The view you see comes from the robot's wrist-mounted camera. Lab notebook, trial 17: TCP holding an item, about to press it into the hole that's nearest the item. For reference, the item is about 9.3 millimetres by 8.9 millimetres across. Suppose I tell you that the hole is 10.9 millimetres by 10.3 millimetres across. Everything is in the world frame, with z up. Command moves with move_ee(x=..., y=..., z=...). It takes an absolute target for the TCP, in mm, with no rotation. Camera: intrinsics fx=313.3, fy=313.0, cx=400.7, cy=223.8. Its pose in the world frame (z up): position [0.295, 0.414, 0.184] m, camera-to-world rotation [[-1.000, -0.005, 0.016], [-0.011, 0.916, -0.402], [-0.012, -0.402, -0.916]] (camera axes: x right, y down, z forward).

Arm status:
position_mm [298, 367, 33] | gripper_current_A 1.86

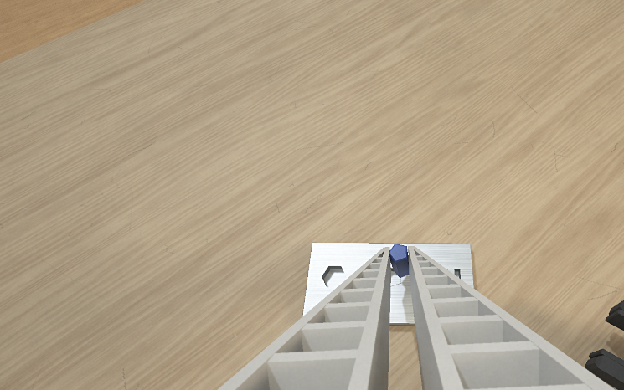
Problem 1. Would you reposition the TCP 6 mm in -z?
move_ee(x=298, y=367, z=27)
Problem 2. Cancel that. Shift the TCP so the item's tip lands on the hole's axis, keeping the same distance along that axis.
move_ee(x=304, y=368, z=33)
